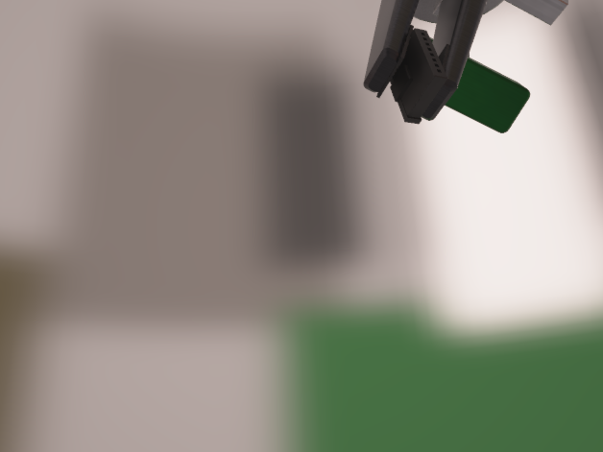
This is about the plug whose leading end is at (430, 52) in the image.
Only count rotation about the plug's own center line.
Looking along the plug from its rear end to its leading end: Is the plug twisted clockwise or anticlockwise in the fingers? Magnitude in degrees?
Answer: 27 degrees clockwise
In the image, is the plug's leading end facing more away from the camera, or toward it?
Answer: toward
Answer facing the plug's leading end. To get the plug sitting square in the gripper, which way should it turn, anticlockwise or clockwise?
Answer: clockwise
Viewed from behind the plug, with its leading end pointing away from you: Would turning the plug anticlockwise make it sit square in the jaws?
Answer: yes
